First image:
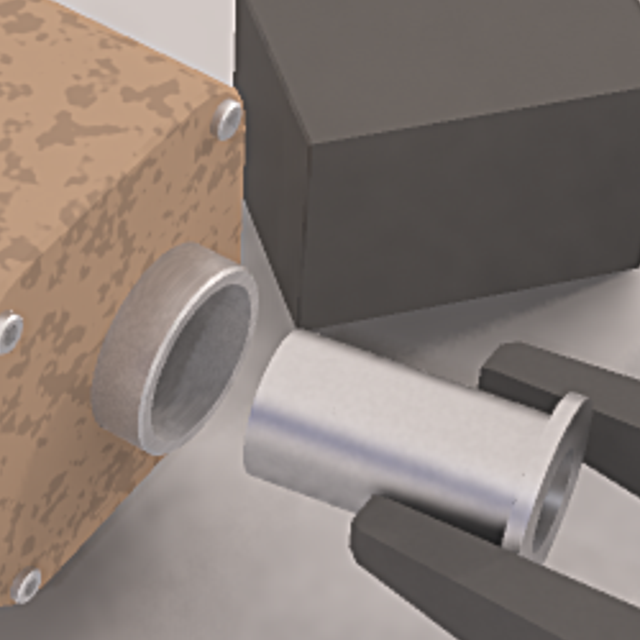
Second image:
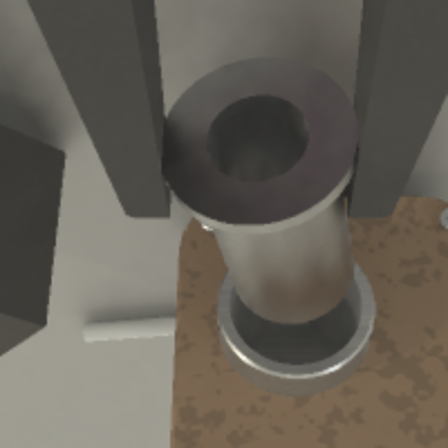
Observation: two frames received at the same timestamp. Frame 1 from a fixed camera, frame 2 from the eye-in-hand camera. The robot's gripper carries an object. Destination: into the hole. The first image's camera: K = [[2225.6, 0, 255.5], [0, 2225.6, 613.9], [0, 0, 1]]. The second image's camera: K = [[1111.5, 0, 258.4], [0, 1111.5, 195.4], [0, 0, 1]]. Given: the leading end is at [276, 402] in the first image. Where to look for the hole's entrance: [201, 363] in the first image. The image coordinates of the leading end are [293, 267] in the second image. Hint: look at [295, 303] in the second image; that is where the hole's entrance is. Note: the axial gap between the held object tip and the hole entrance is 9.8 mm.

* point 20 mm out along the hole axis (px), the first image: [350, 442]
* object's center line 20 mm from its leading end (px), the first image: [441, 461]
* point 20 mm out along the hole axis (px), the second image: [300, 234]
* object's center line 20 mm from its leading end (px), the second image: [273, 195]
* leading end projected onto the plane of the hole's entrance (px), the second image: [291, 299]
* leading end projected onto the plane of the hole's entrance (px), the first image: [205, 364]
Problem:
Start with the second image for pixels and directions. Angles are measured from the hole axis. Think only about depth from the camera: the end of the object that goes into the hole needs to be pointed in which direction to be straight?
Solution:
Toward the camera
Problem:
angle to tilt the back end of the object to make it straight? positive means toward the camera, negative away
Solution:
-2.4°
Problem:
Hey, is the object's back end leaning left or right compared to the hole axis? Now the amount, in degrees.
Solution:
8.6° left
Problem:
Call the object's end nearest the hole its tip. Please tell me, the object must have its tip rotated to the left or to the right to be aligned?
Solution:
To the left.
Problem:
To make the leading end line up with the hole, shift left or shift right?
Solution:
right
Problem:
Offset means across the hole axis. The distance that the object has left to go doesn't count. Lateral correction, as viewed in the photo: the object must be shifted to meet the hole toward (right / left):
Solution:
Right
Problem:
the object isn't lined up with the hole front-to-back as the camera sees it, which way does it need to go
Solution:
forward, toward the camera
